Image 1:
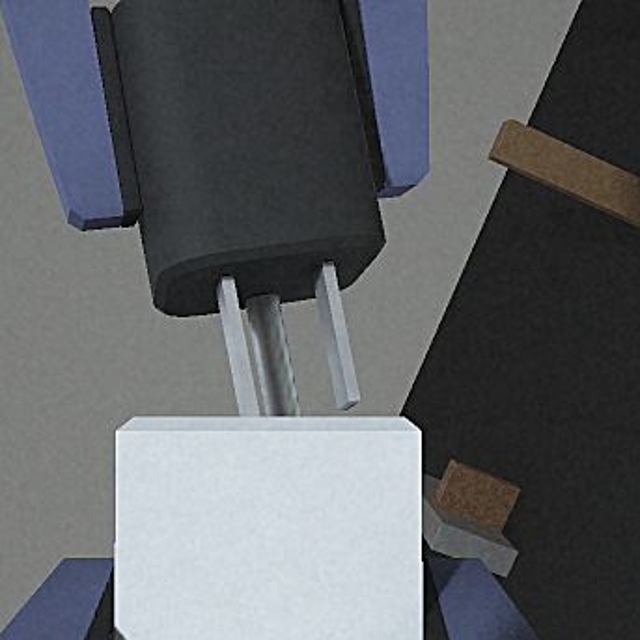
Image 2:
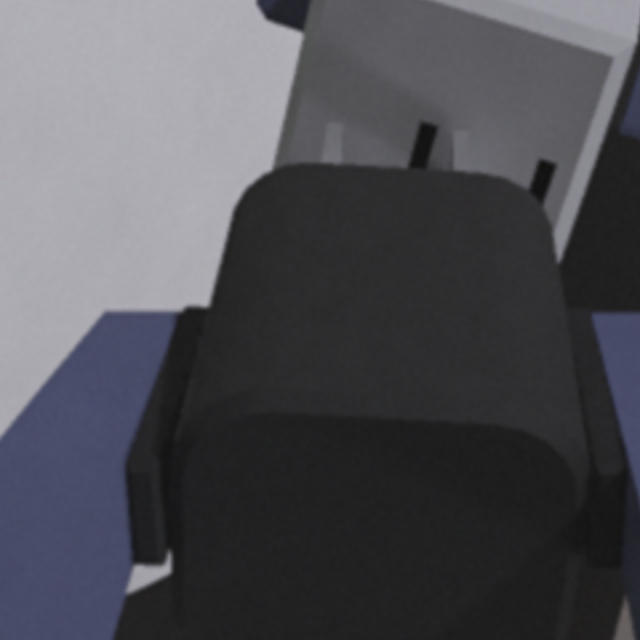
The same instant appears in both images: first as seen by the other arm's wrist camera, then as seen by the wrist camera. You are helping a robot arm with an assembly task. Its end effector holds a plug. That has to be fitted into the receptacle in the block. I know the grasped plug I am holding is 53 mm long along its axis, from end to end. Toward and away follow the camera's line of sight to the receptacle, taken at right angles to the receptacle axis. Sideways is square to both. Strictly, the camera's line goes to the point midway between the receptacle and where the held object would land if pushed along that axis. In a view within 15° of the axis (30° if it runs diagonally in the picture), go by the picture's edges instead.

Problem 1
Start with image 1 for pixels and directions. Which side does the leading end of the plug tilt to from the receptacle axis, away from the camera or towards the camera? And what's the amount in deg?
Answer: Towards, 1°
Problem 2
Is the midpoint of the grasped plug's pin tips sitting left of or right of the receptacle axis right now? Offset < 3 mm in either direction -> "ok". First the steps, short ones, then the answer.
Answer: Leading end at (293, 421), receptacle at (233, 432)
Gap along the axis ≈ 1.5 mm
Pushed straight in, it lands at (293, 432)
Its miss has a component of 60.4 px right
Scale that way ≈ 7.7 px/mm
Offset = 60.4 / 7.7 = 7.8 mm
Final answer: Right
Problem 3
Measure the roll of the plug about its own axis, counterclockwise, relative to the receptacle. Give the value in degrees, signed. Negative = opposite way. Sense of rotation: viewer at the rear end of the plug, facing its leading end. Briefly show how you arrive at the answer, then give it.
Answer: Across its leading end, its midline runs from (240, 430) to (345, 412)
Matched to the receptacle, that would run from (240, 431) to (347, 411)
So it's rolled about 10° counterclockwise
Final answer: +10
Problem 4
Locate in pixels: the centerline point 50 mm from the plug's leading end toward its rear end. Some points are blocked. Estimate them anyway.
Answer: (222, 52)
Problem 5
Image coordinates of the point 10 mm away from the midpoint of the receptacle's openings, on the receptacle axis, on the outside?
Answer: (233, 355)
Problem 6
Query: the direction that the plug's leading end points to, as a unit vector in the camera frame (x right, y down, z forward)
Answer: [0.19, 0.98, -0.05]
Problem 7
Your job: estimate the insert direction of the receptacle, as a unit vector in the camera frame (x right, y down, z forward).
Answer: [0.00, 1.00, -0.04]
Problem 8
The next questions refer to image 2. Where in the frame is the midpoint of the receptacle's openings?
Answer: (467, 212)
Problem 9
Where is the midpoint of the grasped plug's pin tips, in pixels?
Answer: (392, 196)
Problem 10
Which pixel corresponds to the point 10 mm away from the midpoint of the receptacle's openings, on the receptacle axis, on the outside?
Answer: (451, 256)
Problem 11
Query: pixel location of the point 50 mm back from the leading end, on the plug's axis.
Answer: (377, 529)
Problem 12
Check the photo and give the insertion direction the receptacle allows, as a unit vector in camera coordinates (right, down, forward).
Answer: [0.19, -0.40, 0.90]
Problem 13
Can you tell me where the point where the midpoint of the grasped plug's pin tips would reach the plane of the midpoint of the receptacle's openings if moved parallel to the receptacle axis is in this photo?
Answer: (395, 190)
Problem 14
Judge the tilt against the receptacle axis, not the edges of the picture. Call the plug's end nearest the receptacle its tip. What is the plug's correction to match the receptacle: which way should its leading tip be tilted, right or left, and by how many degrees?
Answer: Right, 11 degrees
